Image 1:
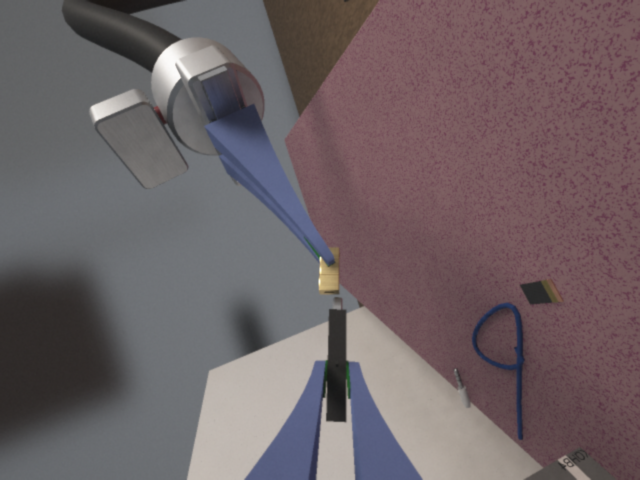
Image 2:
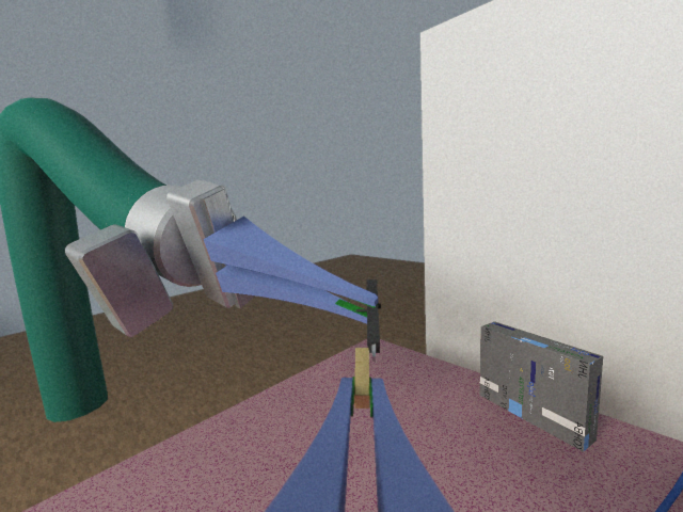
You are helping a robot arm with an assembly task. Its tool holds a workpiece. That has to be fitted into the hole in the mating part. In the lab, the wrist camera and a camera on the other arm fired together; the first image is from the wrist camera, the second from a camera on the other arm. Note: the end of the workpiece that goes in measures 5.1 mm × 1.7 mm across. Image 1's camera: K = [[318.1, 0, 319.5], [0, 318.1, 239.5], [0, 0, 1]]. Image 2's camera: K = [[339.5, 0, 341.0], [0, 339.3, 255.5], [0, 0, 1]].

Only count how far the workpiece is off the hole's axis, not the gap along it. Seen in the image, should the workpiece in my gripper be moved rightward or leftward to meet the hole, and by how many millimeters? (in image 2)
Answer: Leftward, 5.6 mm

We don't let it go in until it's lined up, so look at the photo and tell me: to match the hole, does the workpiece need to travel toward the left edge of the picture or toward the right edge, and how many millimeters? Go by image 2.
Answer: Toward the left edge, 5.6 mm

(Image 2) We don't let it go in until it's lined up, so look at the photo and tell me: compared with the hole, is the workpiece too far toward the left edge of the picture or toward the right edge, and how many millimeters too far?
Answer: Toward the right edge, 5.6 mm

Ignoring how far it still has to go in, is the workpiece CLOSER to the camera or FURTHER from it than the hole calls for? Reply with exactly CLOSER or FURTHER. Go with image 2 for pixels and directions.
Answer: FURTHER

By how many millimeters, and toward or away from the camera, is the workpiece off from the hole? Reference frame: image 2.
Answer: 4.1 mm away from the camera.

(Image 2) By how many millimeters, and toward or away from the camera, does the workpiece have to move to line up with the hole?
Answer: 4.1 mm toward the camera.
